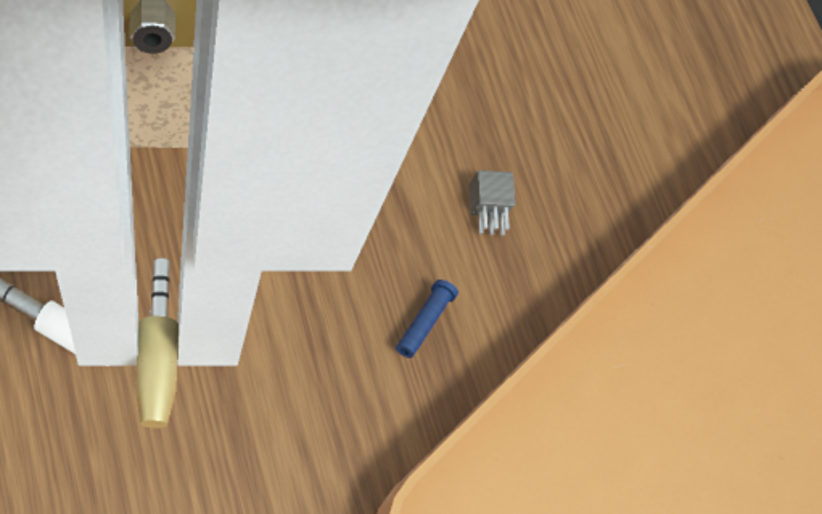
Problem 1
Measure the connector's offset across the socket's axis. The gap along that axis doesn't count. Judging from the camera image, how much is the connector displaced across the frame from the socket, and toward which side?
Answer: 2.0 mm toward the right
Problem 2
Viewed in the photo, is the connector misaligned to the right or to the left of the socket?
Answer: Right
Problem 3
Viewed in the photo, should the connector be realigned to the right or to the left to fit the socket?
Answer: Left
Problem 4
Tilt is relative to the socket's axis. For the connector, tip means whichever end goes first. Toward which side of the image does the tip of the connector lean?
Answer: Right
